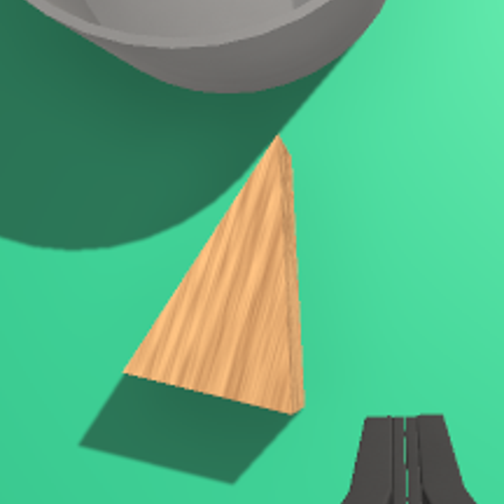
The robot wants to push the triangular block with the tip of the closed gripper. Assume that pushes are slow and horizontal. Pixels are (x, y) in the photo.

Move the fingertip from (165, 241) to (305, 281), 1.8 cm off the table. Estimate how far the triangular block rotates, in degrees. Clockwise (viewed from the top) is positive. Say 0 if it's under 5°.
48
